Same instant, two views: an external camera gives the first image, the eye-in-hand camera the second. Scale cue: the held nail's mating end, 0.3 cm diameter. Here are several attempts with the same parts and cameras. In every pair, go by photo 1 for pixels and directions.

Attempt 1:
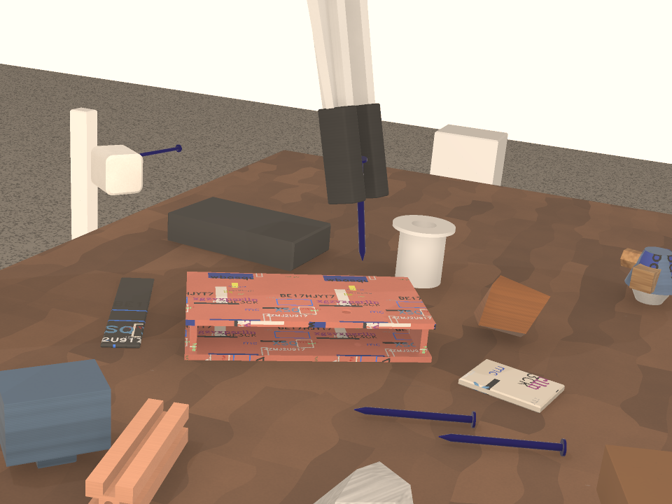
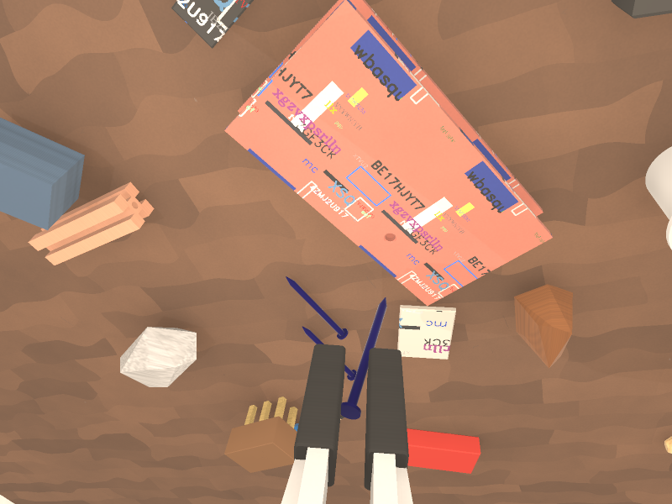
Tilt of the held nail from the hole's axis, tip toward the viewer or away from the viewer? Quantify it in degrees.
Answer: 8° away

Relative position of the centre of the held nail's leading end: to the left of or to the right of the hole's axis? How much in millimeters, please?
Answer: 5.0 mm right

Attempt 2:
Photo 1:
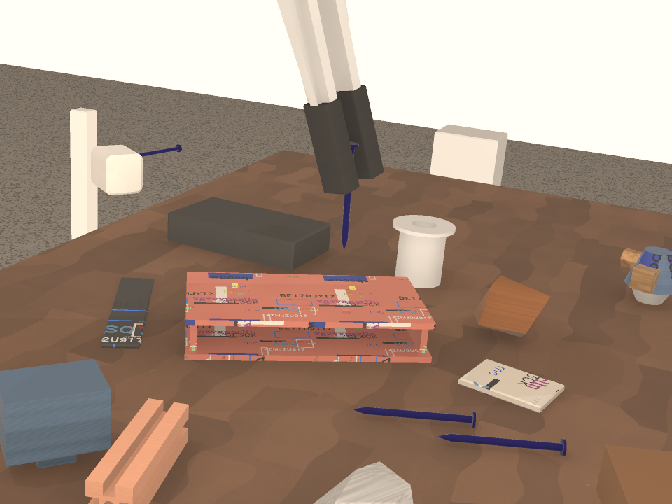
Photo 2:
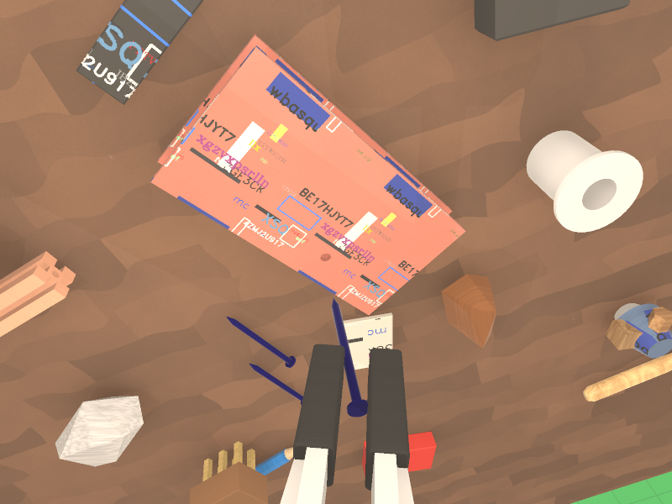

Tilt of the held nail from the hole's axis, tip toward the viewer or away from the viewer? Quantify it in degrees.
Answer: 0°

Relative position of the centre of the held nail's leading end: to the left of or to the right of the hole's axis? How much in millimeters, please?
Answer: 3.5 mm left

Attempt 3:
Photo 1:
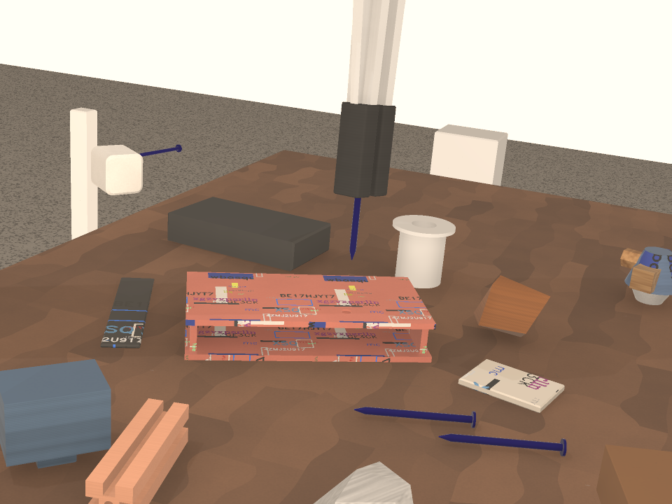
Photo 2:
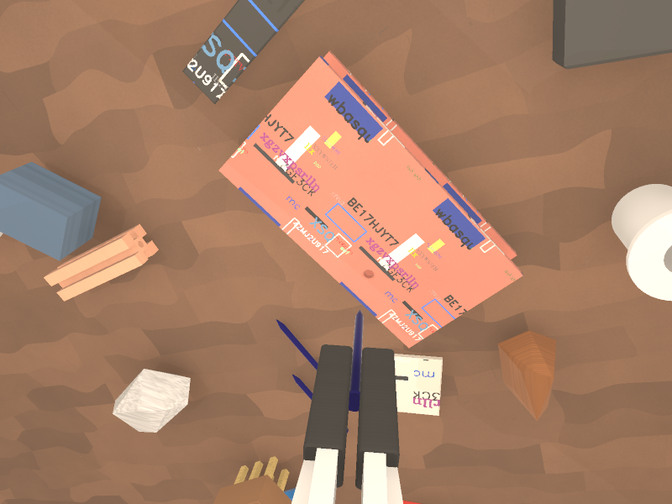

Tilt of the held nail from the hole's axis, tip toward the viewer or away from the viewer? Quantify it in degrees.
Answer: 7° toward

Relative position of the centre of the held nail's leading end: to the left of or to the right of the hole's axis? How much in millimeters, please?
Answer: 0.3 mm right
